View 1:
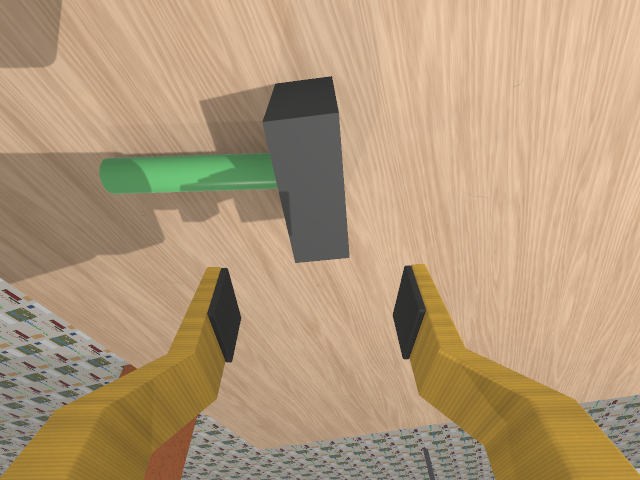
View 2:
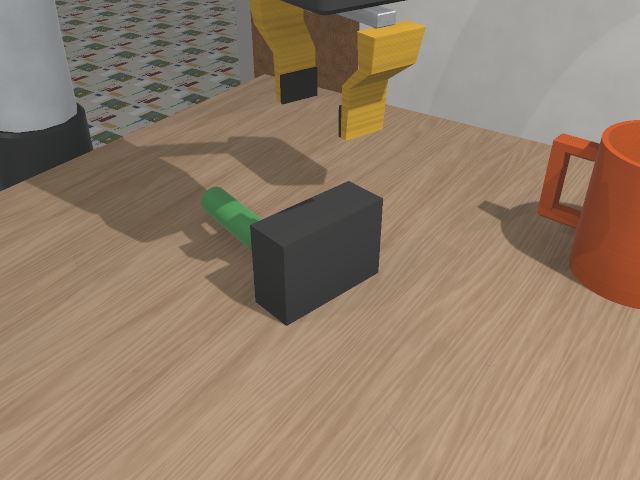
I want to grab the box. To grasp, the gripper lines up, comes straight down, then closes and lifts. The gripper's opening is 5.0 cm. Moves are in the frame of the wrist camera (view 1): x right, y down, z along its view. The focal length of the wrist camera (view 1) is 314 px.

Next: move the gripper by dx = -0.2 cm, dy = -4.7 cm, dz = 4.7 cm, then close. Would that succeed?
Yes.
